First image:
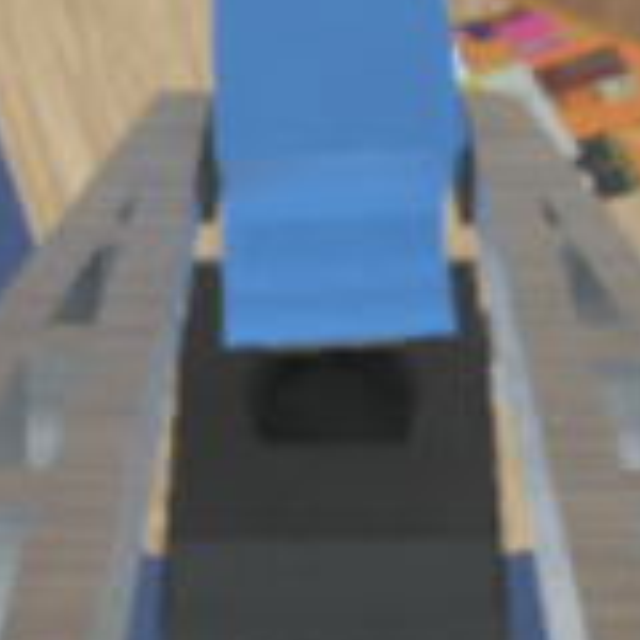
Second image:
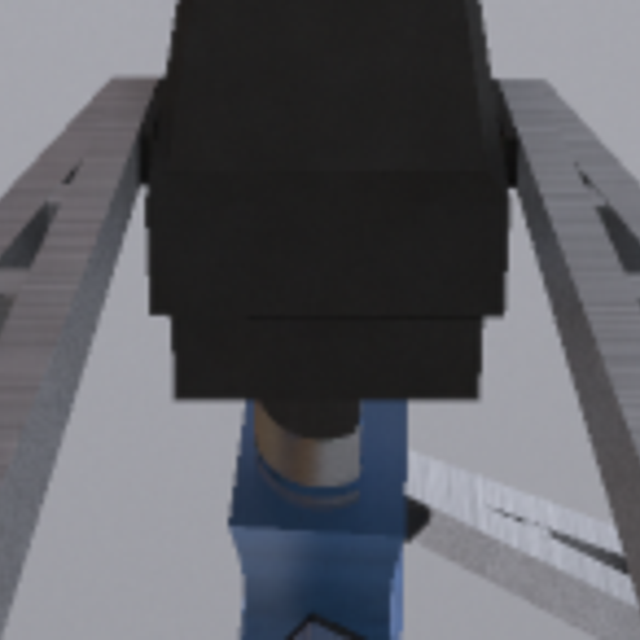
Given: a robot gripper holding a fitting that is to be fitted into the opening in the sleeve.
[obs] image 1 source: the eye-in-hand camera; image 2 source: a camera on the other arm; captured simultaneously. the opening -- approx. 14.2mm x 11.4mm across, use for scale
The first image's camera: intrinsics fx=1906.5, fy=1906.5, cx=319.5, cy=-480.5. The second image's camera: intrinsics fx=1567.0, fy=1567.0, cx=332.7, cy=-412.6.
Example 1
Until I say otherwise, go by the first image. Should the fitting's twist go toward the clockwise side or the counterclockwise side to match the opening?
clockwise
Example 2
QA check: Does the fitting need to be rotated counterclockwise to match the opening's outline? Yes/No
No
